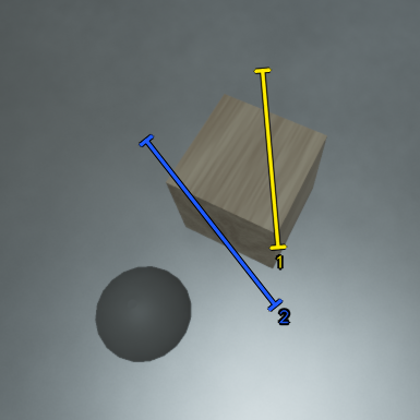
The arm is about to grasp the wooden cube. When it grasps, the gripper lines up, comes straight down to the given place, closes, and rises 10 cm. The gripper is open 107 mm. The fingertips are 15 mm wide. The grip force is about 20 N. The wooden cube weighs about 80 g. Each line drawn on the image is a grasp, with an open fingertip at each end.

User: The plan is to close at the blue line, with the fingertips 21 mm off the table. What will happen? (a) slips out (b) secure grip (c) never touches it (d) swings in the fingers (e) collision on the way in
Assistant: b
